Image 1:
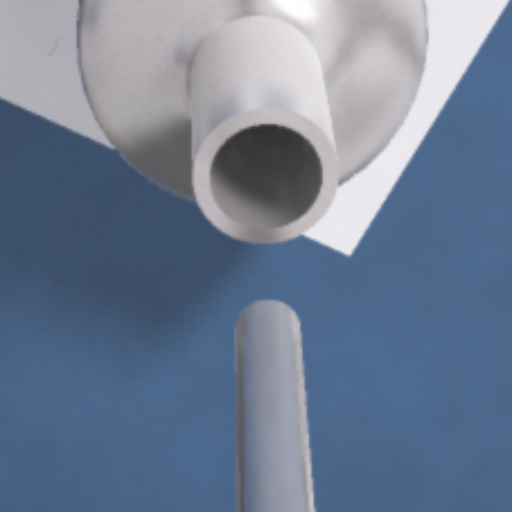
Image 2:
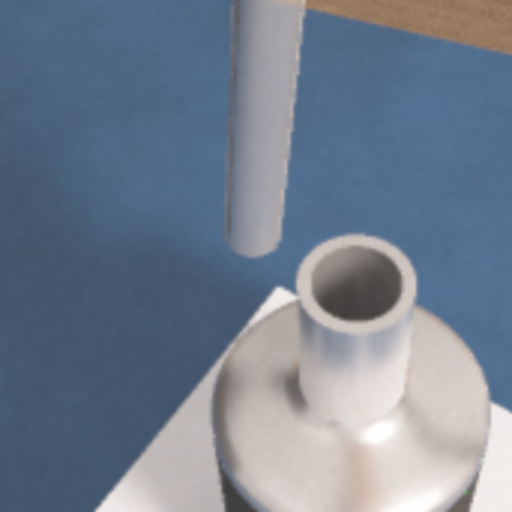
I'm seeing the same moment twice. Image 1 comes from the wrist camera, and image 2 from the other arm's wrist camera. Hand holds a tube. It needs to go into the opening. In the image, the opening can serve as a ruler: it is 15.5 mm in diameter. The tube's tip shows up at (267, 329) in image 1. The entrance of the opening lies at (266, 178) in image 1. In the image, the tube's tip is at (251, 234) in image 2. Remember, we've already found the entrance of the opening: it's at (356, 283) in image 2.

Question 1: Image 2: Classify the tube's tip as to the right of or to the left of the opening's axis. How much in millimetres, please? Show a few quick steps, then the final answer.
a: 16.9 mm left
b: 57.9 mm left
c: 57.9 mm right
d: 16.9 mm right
Leading end at (251, 234), opening at (356, 283)
Gap along the axis ≈ 10.9 mm
Pushed straight in, it lands at (255, 274)
Its miss has a component of 101.4 px to the left
Scale that way ≈ 6.0 px/mm
Offset = 101.4 / 6.0 = 16.9 mm
Answer: a
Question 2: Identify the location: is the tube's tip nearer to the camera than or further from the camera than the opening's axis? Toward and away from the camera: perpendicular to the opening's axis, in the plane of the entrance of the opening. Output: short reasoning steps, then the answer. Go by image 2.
Image 2: leading end at (251, 234), opening at (356, 283)
Image 1: leading end at (267, 329), opening at (266, 178)
Let g be the gap along the axis, d the offset away from image 2's camera, and s the offset to the right in image 2
s ≈ -16.9 mm
In image 2 it looks 7.0 mm out along the axis: 0.57 g + 0.82 d + 0.06 s = 7.0
In image 1 it looks -2.0 mm across the axis (right is positive): -1.0 d - 0.01 s = -2.0
Solving: g = 10.9 mm, d = 2.2 mm
Answer: further
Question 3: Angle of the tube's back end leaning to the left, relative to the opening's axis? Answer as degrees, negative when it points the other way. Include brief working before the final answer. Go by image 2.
Leading end at (251, 234)
30 mm back along its center line: (261, 99)
If it were straight, that would be at (241, 102)
The difference has a component of 20.2 px to the right
At about 7.24 px/mm, that's 20.2 / 7.24 = 2.8 mm
Its back end leans asin(2.8 / 30) = 5° that way, so its leading end points to the left
Answer: -5
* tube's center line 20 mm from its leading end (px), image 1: (270, 402)
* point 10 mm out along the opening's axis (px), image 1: (269, 213)
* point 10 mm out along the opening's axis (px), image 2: (358, 247)
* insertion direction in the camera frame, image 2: [0.00, 0.50, 0.87]
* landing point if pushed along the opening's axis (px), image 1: (263, 288)
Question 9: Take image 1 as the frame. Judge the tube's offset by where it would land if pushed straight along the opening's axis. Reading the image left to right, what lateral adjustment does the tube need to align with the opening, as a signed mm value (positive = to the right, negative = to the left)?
+1.8 mm
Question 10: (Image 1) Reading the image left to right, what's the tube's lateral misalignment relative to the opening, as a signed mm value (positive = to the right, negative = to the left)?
-1.8 mm
